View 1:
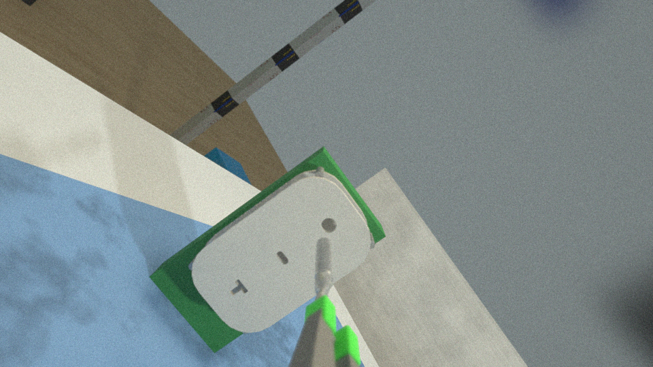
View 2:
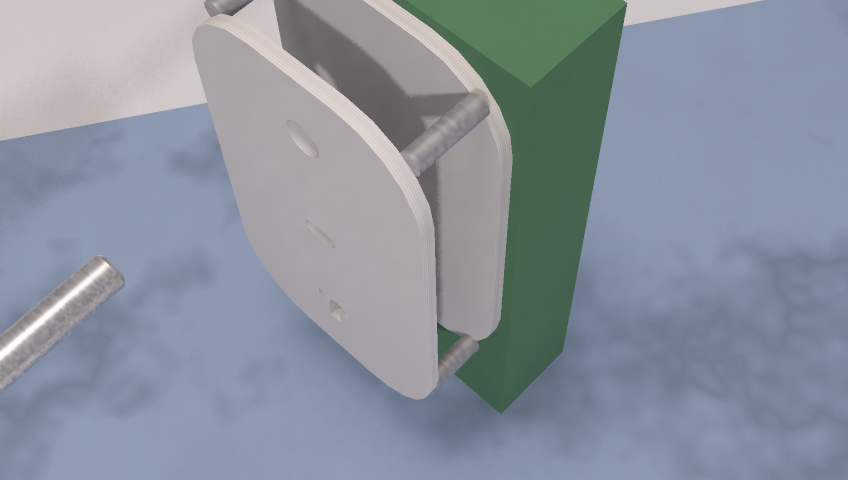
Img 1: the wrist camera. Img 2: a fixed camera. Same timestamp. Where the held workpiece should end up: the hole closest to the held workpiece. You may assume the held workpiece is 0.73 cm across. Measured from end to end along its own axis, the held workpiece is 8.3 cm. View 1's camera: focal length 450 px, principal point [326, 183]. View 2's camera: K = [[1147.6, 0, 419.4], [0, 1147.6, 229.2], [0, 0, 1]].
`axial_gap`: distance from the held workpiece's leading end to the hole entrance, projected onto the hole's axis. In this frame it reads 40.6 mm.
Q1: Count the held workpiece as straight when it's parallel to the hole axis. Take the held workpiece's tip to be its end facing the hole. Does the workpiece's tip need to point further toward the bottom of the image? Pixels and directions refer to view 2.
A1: Yes

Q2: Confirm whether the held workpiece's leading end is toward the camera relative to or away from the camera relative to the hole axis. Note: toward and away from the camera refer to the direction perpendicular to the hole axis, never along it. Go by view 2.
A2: Away

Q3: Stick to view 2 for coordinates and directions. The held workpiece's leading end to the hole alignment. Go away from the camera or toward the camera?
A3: Toward

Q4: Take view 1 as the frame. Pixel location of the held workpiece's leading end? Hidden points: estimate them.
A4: [324, 244]

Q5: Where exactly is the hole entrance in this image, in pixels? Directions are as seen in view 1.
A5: [328, 225]

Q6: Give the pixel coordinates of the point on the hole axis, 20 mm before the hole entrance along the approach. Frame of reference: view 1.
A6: [328, 236]

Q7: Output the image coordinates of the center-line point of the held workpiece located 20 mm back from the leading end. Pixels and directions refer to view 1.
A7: [324, 261]

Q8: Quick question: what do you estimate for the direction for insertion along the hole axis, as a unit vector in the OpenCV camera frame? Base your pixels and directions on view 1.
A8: [0.01, -0.20, 0.98]

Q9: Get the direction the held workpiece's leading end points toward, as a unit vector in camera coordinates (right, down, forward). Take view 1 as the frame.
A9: [0.00, -0.23, 0.97]

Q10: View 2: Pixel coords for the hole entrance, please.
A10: [302, 139]

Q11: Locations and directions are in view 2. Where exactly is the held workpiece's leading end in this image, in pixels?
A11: [112, 268]

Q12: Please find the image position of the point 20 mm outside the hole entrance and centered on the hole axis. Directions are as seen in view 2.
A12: [219, 206]

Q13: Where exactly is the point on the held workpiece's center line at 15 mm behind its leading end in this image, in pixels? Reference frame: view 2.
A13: [43, 328]

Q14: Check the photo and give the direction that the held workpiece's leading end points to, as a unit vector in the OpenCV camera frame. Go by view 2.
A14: [0.67, -0.65, 0.37]

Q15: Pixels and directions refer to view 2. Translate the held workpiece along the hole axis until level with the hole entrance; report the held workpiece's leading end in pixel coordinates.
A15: [288, 127]

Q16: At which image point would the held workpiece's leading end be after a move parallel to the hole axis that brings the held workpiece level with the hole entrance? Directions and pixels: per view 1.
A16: [324, 220]

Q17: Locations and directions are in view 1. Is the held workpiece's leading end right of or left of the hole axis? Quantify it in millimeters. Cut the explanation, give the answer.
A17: 2 mm left

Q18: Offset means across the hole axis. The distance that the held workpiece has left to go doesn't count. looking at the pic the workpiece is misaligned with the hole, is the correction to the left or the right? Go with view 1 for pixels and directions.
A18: to the right
